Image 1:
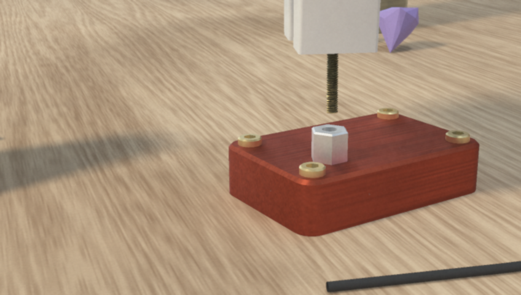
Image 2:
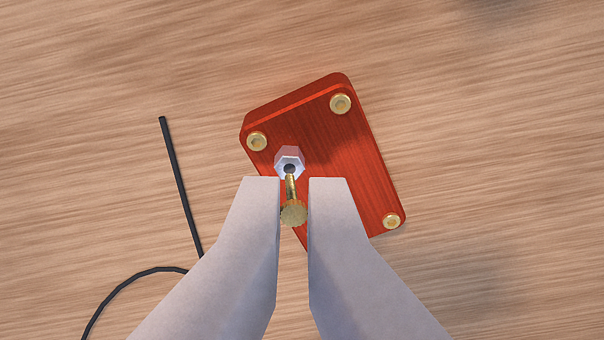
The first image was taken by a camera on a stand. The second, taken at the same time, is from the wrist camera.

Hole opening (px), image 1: x=329, y=129
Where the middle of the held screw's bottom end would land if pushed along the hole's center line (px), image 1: x=331, y=129
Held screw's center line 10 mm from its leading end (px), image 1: x=332, y=72
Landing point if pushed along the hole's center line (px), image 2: x=289, y=170
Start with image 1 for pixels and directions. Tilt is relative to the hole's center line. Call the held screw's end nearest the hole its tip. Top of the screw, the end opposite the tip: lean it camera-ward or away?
Camera-ward
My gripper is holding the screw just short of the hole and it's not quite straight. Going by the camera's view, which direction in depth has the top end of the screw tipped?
Away from the camera
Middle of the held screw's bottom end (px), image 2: x=289, y=177
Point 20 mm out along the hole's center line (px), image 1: x=331, y=49
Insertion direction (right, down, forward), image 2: [-0.03, -0.48, 0.87]
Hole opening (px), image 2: x=289, y=169
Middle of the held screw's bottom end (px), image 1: x=332, y=112
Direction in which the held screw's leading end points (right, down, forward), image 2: [-0.09, -0.49, 0.87]
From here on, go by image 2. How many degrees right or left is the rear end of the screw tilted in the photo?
4° right.
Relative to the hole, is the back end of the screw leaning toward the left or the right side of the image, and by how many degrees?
Toward the right side, 4 degrees
